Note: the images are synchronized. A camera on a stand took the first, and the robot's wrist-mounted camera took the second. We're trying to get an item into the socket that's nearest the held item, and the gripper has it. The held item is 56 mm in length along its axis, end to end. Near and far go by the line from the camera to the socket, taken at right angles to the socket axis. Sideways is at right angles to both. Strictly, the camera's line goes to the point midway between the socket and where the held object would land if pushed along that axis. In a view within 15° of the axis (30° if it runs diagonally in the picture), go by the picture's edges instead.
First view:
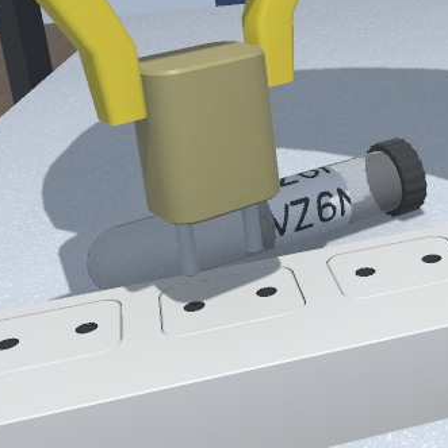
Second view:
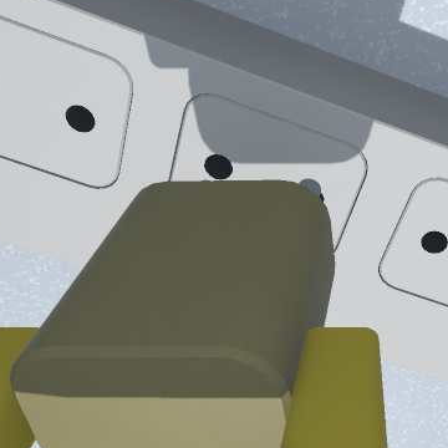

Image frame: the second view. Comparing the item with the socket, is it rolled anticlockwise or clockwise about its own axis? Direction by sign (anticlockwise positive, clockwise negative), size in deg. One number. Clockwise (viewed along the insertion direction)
23
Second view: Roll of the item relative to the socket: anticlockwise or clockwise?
Anticlockwise
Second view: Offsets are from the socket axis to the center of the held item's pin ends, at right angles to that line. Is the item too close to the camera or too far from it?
Too close
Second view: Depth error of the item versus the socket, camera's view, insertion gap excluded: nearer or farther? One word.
nearer
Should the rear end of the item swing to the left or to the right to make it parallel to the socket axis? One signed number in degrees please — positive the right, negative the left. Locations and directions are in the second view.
-1
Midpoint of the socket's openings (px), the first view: x=230, y=299
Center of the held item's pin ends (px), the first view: x=223, y=261
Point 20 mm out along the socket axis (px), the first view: x=220, y=229
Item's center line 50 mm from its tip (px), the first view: x=198, y=79
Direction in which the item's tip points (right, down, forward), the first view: [0.07, 0.95, 0.29]
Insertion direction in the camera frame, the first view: [0.08, 0.95, 0.29]
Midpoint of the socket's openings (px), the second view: x=264, y=183
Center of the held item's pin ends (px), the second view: x=258, y=188
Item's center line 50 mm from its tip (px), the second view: x=173, y=386
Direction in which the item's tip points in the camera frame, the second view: [0.04, -0.55, 0.84]
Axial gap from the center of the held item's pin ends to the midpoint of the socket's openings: 9 mm
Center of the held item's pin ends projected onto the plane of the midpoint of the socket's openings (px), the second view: x=269, y=165
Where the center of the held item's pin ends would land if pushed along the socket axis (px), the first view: x=228, y=292
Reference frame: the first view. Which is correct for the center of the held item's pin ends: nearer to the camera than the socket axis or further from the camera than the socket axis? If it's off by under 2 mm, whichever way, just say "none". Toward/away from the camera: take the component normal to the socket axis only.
Further
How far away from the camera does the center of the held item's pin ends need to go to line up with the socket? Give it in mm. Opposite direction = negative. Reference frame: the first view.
-4
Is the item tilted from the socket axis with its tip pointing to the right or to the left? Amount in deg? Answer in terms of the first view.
Left, 1°
